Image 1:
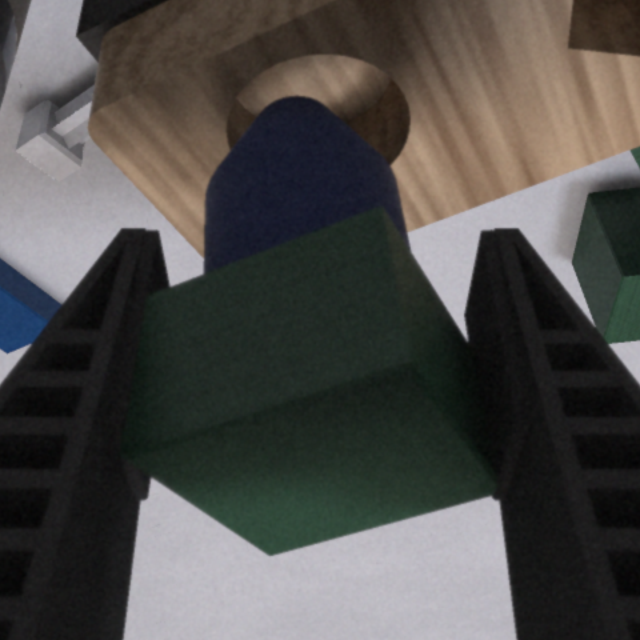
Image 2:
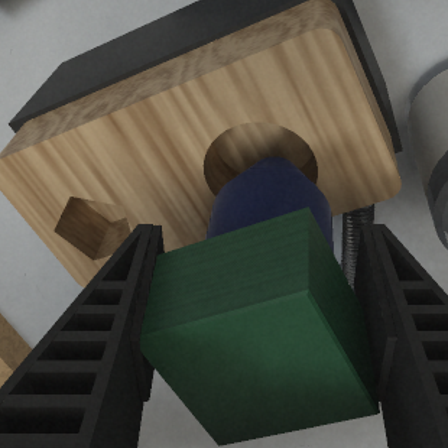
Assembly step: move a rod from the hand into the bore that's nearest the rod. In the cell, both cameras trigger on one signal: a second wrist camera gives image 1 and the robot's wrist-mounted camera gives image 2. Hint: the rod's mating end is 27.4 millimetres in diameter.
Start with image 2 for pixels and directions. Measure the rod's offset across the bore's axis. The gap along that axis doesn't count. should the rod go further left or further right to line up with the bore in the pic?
further left
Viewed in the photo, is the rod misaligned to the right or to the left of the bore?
Right
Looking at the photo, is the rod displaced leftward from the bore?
No
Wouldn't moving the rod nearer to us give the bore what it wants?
Yes
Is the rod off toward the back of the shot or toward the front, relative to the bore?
Toward the back
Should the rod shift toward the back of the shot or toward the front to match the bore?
Toward the front
